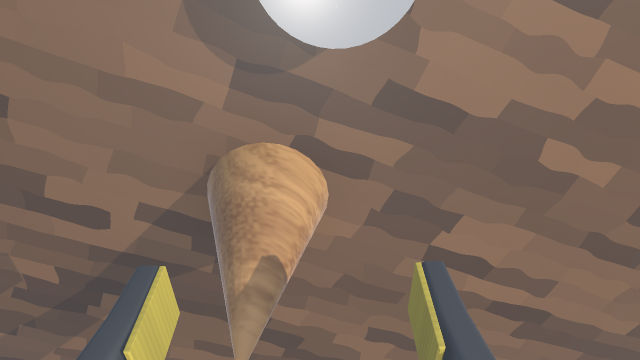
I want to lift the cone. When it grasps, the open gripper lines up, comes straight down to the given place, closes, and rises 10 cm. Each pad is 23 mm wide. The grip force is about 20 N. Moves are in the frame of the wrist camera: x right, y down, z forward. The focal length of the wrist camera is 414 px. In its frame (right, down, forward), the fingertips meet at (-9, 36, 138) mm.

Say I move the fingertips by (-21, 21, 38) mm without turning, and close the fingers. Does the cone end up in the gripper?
Yes.

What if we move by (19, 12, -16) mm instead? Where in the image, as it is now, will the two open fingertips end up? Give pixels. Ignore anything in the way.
(217, 346) and (486, 341)

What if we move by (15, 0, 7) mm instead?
(224, 284) and (450, 281)

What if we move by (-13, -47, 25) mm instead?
(162, 153) and (364, 149)

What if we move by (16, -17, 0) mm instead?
(221, 240) and (458, 236)

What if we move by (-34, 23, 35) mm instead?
(121, 323) and (311, 320)

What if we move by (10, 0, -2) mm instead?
(202, 291) and (443, 287)
